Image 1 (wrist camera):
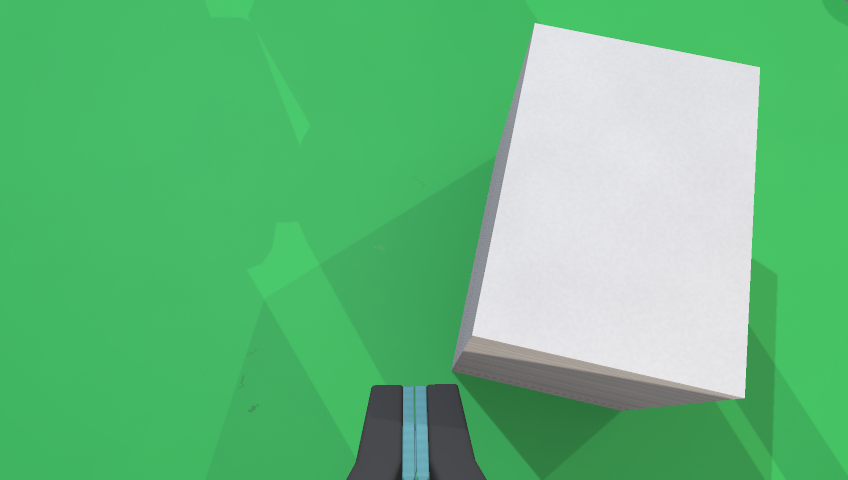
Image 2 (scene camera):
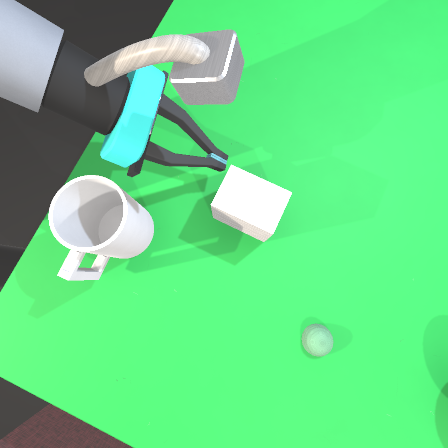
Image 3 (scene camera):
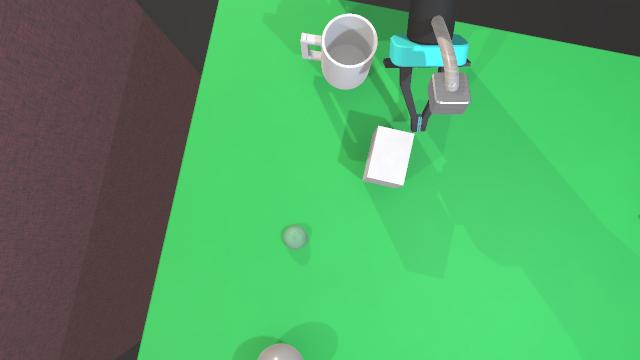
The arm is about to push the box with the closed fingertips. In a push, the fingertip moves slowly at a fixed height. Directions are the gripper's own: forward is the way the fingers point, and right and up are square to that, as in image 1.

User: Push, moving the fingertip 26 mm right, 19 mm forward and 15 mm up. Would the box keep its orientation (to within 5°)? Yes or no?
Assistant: Yes
